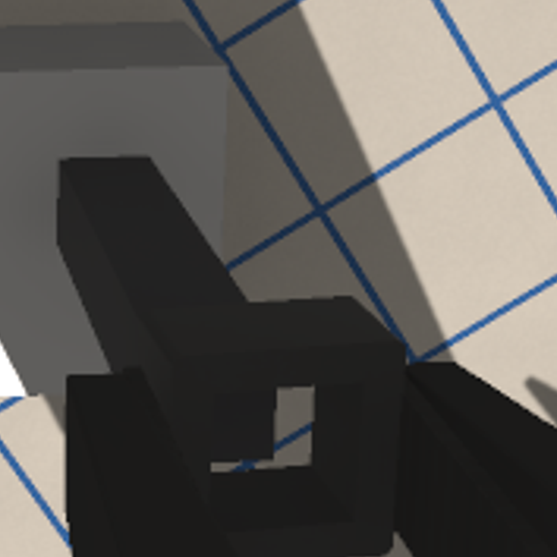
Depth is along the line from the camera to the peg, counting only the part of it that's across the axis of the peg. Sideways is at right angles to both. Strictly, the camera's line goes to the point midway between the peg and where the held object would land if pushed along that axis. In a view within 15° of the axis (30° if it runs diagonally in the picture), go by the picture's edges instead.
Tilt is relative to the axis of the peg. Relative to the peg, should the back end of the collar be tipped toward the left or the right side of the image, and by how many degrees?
Toward the left side, 4.2 degrees
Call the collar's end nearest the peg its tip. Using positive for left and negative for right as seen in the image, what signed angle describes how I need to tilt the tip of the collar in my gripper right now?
-4.2°
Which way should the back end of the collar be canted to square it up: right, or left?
It should be canted left.
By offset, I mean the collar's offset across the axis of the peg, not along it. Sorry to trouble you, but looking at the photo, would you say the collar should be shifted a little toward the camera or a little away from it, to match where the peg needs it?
away
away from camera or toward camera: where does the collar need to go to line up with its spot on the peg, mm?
away from camera, 2 mm
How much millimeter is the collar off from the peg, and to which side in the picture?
2 mm to the right
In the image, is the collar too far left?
No
